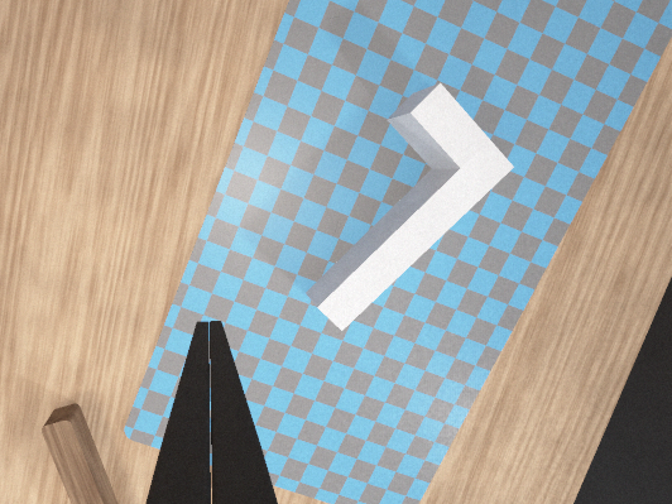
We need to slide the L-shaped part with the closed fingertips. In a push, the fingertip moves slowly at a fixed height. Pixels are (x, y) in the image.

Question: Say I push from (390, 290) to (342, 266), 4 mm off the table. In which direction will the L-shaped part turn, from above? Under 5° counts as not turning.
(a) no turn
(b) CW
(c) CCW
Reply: b
